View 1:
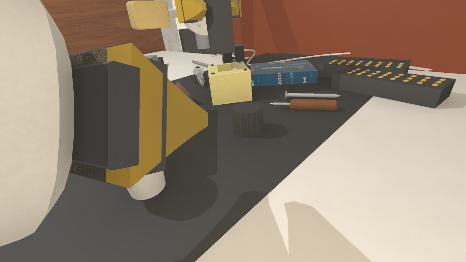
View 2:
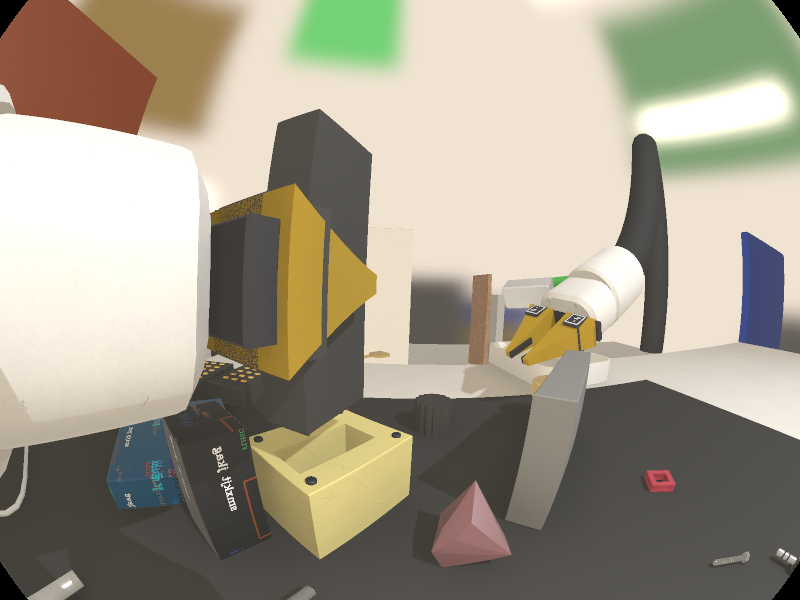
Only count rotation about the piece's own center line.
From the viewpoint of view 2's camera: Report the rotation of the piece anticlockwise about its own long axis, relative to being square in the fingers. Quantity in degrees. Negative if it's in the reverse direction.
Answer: 8.2
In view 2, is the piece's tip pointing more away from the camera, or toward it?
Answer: away
